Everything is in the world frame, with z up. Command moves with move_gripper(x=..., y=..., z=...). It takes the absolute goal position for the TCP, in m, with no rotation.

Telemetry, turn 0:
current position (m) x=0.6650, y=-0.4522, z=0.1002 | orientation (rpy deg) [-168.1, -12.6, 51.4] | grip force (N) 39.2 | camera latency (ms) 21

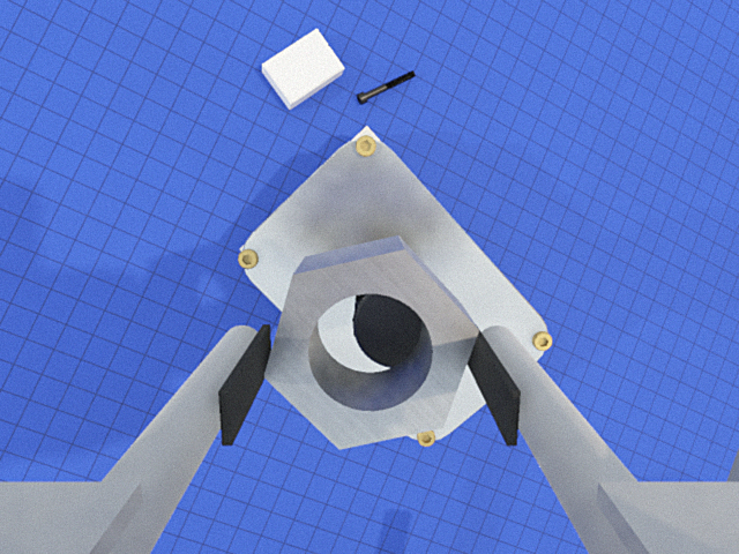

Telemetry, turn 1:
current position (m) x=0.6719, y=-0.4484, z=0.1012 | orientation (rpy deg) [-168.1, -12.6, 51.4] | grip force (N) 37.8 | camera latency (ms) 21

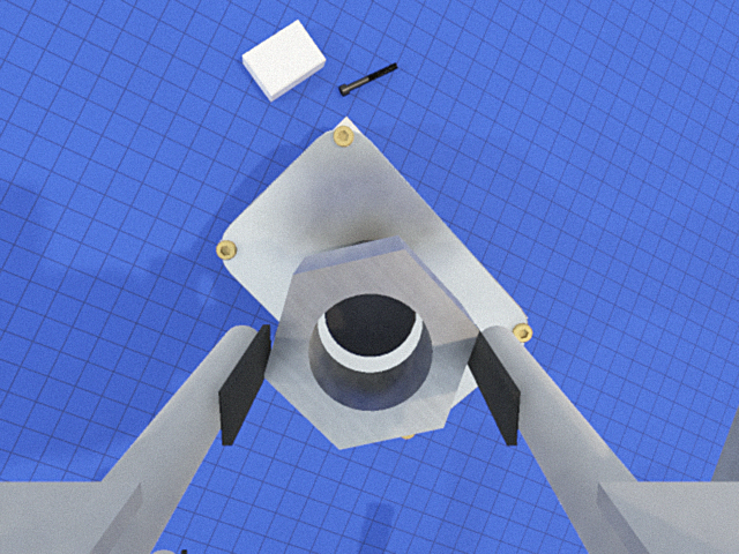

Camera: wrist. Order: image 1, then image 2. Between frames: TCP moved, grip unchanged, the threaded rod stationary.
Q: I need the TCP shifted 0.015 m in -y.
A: move_gripper(x=0.6719, y=-0.4634, z=0.1012)
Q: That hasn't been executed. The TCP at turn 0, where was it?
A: x=0.6650, y=-0.4522, z=0.1002
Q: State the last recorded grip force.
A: 37.8 N
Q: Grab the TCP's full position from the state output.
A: x=0.6719, y=-0.4484, z=0.1012
